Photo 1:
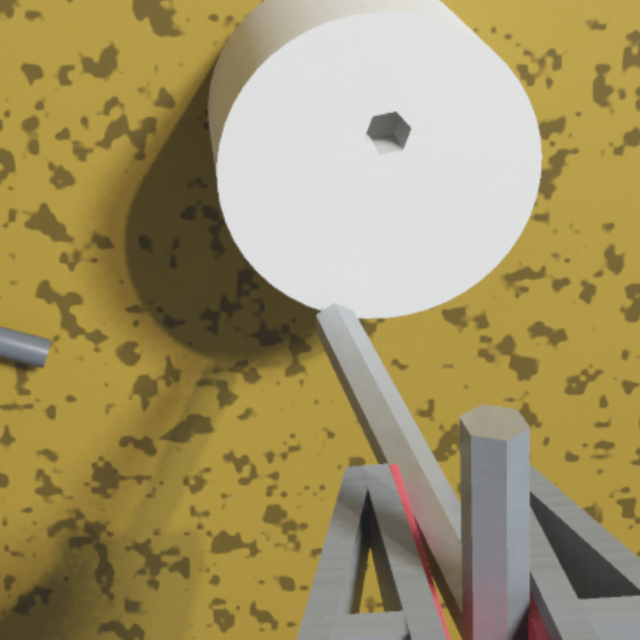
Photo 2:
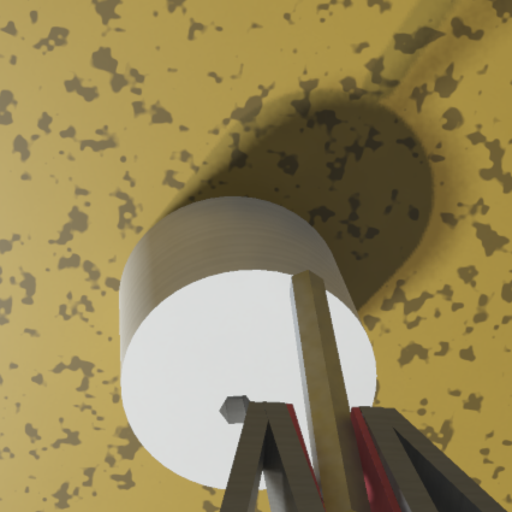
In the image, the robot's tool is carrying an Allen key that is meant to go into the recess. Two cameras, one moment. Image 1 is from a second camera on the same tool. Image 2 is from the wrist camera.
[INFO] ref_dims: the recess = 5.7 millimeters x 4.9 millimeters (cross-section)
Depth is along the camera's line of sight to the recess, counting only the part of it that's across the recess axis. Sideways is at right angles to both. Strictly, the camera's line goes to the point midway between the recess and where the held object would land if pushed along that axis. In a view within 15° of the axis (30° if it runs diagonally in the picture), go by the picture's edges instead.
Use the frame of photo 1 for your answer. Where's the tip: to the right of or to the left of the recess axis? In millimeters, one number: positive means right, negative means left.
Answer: -14.4

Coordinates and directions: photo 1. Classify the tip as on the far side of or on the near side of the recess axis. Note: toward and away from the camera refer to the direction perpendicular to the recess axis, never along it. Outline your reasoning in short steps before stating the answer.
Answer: Photo 1: tip at (334,321), recess at (387,133)
Photo 2: tip at (306,285), recess at (237,409)
Let g be the gap along the axis, d the offset away from photo 1's camera, and s the offset to the right in photo 1
s ≈ -14.4 mm
In photo 1 it looks 16.7 mm out along the axis: 0.35 g + 0.93 d + 0.13 s = 16.7
In photo 2 it looks -15.3 mm out along the axis: 0.57 g - 0.82 d + 0.05 s = -15.3
Solving: g = 2.0 mm, d = 19.2 mm
=> far side

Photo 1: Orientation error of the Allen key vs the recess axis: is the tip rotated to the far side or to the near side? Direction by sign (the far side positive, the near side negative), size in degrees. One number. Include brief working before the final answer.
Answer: Tip at (334,321)
50 mm back along its center line: (472,589)
If it were straight, that would be at (414,583)
The difference has a component of 27.2 px to the far side
At about 10.19 px/mm, that's 27.2 / 10.19 = 2.7 mm
Its back end leans asin(2.7 / 50) = 3° that way, so its tip points to the near side
=> -3

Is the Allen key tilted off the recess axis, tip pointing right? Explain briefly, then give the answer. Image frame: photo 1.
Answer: Tip at (334,321)
50 mm back along its center line: (472,589)
If it were straight, that would be at (414,583)
The difference has a component of 51.0 px right
At about 11.89 px/mm, that's 51.0 / 11.89 = 4.3 mm
Its back end leans asin(4.3 / 50) = 5° that way, so its tip points left
=> no

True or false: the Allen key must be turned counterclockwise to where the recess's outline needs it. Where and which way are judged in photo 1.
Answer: False

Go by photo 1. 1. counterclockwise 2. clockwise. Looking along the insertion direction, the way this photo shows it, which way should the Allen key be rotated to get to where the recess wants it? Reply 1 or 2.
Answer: 2
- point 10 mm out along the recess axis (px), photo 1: (403,160)
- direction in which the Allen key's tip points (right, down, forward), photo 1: [-0.10, -0.28, 0.95]
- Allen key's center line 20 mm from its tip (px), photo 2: (318,357)
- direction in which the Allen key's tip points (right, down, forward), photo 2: [0.12, -0.29, 0.95]
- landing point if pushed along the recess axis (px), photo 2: (303,278)
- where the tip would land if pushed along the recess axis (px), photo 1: (332,314)
